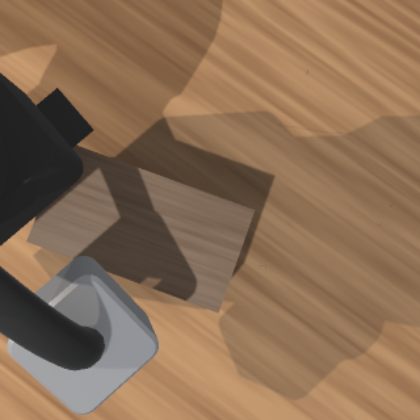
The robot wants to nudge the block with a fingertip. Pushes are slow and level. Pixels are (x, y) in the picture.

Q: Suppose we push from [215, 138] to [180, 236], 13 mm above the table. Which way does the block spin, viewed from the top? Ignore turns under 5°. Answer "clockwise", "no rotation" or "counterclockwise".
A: clockwise
